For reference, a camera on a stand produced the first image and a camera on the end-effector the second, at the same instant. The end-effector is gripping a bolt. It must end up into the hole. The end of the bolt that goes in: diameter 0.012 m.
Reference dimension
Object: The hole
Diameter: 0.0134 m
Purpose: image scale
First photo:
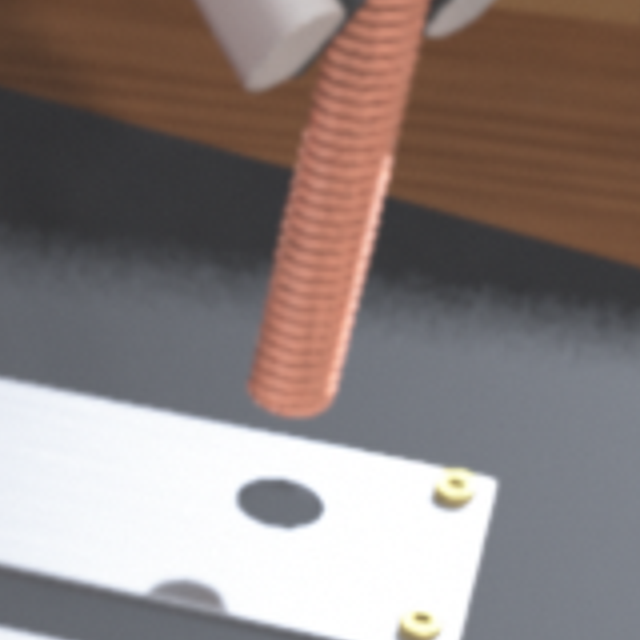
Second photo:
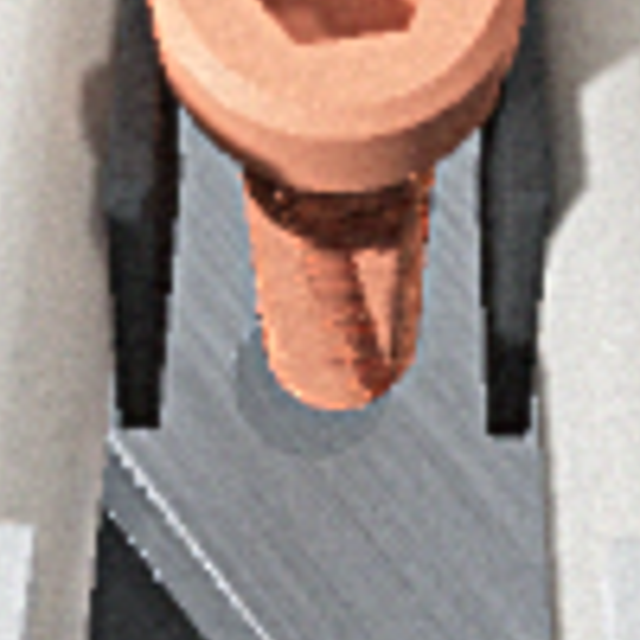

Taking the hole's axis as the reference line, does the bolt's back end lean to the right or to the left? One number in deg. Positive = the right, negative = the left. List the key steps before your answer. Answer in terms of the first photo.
Bottom at (289, 394)
50 mm back along its center line: (365, 73)
If it were straight, that would be at (354, 77)
The difference has a component of 9.7 px to the right
At about 7.84 px/mm, that's 9.7 / 7.84 = 1.2 mm
Its back end leans asin(1.2 / 50) = 1° that way, so its bottom points to the left
Final answer: 1
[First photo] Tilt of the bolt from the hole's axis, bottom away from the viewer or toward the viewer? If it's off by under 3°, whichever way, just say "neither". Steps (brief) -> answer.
If it were straight, the bolt would be seen about 56° from end-on
It's seen about 58° from end-on
Its back end leans 58 - 56 = 2° away from the viewer, so its bottom points toward the viewer
Final answer: neither
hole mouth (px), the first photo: (280, 503)
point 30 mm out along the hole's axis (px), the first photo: (316, 328)
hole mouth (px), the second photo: (312, 377)
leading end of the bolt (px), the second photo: (339, 335)
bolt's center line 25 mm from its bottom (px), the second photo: (339, 244)
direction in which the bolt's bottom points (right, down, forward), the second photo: [0.00, 0.33, 0.94]
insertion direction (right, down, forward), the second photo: [-0.04, 0.34, 0.94]
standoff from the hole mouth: 18.8 mm
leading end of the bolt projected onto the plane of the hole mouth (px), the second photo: (331, 390)
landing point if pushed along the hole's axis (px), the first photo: (266, 502)
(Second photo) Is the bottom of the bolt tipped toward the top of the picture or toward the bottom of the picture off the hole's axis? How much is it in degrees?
0°
